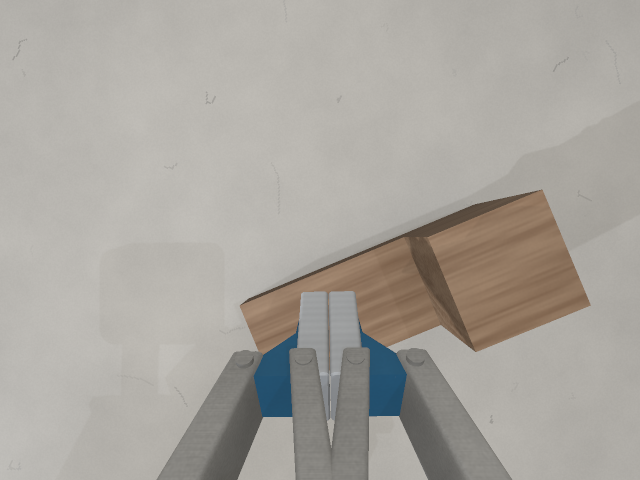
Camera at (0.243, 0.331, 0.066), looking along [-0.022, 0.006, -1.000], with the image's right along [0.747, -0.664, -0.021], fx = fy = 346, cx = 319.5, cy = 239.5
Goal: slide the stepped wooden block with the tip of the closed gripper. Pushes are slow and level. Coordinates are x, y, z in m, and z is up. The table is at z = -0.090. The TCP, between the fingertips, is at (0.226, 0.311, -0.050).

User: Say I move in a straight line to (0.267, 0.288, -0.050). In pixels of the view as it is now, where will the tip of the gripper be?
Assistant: (467, 284)

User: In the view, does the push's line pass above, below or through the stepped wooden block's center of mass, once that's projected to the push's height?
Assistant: Through it

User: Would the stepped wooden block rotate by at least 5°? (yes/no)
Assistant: no
